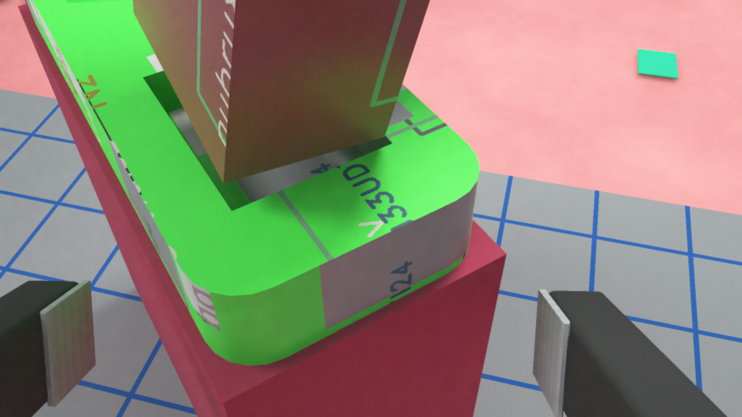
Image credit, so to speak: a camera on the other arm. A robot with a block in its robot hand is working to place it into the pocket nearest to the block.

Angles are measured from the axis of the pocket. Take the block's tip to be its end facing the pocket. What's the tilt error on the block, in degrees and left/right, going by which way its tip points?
11° left
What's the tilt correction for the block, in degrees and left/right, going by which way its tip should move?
11° right
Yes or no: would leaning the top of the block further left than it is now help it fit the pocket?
yes
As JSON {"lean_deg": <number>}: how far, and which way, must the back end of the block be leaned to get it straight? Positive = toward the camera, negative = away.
{"lean_deg": -9}
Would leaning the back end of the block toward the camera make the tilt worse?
Yes
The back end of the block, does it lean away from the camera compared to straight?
No
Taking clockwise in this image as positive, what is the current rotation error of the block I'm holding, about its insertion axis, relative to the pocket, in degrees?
+2°
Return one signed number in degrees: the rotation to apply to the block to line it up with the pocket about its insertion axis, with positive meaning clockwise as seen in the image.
-2
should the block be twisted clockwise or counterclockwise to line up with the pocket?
counterclockwise
